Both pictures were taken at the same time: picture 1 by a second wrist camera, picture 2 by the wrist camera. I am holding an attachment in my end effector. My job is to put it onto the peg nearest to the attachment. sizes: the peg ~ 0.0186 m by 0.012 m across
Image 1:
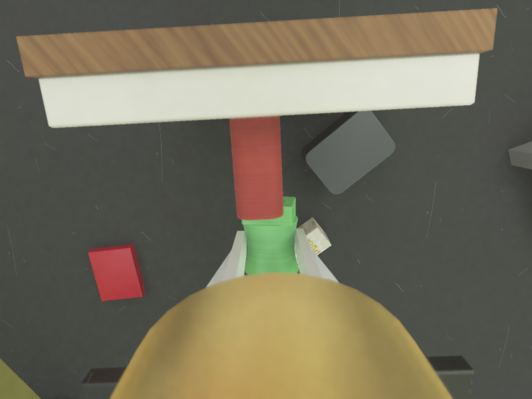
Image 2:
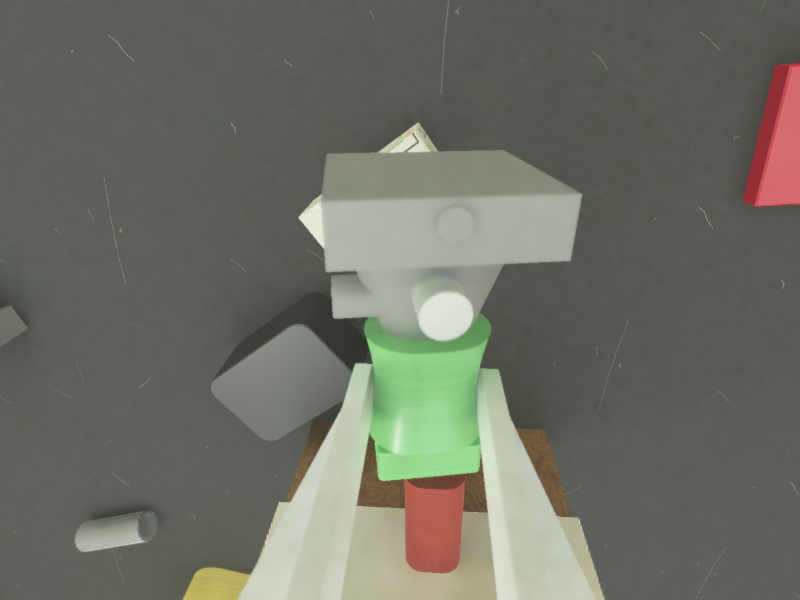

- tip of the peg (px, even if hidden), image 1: (261, 184)
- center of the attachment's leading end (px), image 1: (269, 201)
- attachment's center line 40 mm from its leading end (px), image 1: (271, 265)
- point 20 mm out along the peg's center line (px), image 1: (263, 217)
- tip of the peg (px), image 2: (434, 473)
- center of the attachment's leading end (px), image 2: (423, 447)
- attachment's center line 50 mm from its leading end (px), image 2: (428, 298)
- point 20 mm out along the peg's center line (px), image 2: (436, 422)
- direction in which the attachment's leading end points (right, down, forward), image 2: [0.00, 0.90, 0.44]
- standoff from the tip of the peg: 10 mm
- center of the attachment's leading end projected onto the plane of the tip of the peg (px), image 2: (423, 472)
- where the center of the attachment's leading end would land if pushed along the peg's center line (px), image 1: (268, 184)
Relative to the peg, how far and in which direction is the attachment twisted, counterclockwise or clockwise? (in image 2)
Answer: It's twisted 10.6° counterclockwise.
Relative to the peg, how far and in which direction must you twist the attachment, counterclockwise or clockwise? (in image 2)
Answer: Twist it 10.6° clockwise.
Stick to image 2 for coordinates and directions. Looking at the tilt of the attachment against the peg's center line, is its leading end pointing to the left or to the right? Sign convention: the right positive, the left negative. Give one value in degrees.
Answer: -0.7
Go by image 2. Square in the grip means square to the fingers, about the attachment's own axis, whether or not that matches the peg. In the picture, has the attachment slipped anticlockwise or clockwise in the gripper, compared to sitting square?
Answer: anticlockwise
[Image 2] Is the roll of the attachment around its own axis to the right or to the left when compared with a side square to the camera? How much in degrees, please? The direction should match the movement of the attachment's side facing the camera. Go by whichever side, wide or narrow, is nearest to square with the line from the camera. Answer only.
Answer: right, 10.6°
